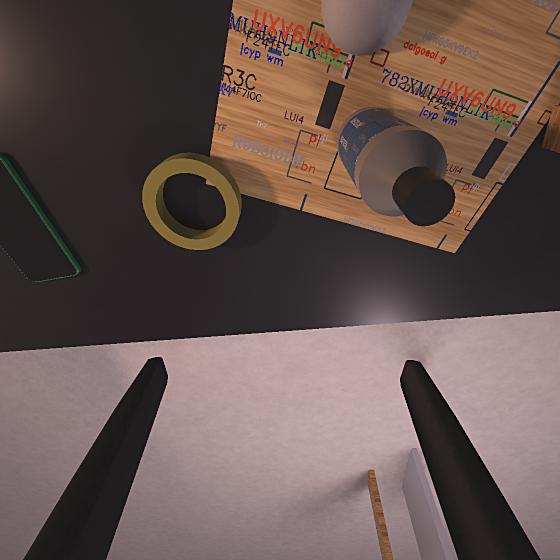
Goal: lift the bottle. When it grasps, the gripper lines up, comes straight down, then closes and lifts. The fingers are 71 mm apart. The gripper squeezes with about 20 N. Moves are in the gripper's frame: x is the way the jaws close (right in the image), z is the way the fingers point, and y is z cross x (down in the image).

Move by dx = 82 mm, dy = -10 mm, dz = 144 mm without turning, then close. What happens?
It's held firmly, and lifts cleanly.

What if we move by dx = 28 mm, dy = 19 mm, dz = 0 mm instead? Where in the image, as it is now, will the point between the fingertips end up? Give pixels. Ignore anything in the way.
(366, 407)
